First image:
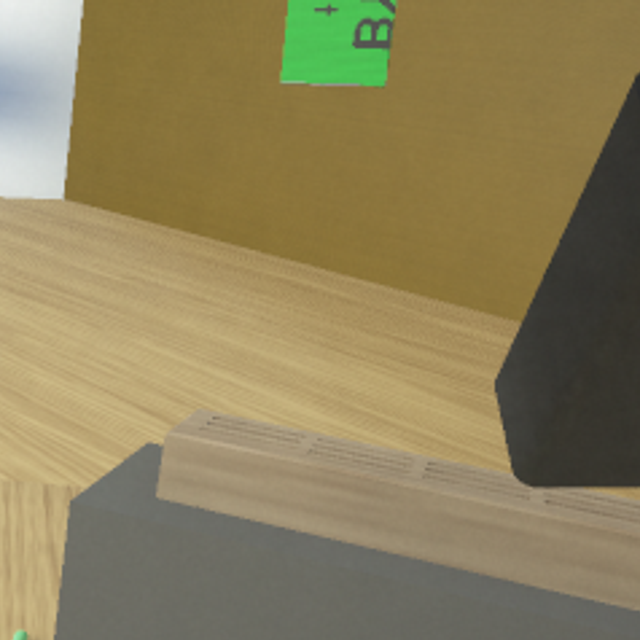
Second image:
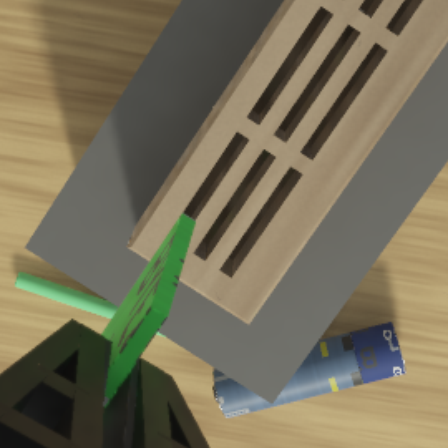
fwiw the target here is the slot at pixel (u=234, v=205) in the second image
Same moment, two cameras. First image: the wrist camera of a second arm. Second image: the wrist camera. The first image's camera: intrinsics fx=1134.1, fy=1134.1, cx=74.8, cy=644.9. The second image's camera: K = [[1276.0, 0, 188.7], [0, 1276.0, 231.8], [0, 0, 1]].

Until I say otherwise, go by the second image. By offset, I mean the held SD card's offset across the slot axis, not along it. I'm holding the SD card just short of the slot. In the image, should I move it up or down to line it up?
down

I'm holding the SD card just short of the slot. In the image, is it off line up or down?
up

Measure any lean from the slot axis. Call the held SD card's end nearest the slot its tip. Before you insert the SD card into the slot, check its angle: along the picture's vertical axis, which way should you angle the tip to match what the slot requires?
Down

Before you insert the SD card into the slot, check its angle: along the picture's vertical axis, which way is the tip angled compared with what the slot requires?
Up

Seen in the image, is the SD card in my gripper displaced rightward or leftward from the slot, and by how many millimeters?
Leftward, 10.2 mm

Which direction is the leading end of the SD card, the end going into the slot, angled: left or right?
right

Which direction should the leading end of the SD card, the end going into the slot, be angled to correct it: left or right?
left
